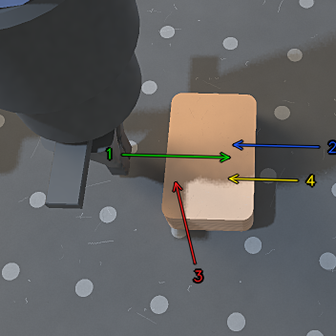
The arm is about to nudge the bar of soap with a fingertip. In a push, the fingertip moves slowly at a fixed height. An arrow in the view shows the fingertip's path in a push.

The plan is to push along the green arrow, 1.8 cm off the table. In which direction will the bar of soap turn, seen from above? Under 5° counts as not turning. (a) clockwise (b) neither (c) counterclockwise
b

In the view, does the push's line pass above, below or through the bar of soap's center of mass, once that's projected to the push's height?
Through it

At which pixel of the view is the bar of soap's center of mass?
[212, 161]

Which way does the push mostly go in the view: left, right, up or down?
right
